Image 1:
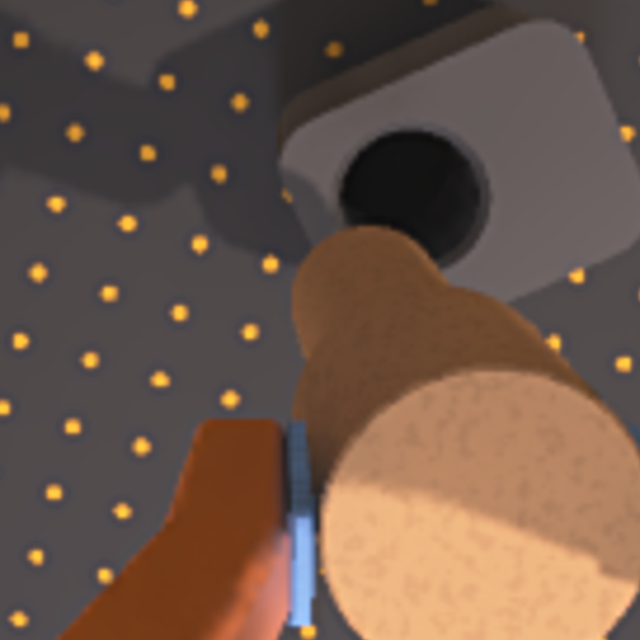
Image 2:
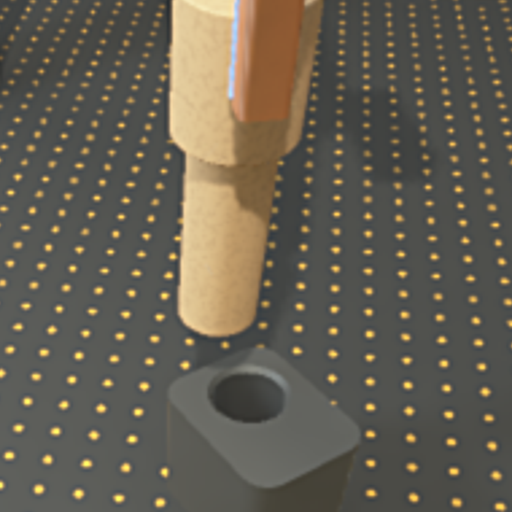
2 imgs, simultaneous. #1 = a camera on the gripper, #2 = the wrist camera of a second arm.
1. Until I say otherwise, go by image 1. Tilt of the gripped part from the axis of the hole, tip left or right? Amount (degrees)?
left, 4 degrees
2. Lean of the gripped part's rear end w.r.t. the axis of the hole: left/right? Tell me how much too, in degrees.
right, 4 degrees
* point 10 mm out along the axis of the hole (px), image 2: (252, 369)
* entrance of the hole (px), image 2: (249, 393)
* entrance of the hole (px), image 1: (410, 200)
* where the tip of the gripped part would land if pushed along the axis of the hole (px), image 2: (212, 377)
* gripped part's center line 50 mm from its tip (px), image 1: (417, 396)
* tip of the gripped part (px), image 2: (216, 314)
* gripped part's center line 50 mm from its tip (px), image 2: (231, 160)
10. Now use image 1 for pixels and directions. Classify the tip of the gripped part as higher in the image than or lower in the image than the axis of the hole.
lower
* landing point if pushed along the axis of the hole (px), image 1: (354, 260)
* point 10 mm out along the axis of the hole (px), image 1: (416, 211)
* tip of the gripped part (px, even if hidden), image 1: (364, 297)
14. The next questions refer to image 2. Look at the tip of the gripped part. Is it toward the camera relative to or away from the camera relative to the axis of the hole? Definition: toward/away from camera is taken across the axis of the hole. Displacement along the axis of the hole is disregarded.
away
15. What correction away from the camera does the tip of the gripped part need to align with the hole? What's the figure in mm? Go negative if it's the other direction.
-6.5
